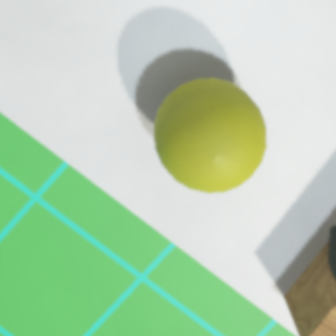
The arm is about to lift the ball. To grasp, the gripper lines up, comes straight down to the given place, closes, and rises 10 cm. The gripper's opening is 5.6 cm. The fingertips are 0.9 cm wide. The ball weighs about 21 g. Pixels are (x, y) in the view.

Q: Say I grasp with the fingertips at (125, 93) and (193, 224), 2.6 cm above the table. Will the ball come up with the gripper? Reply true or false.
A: false
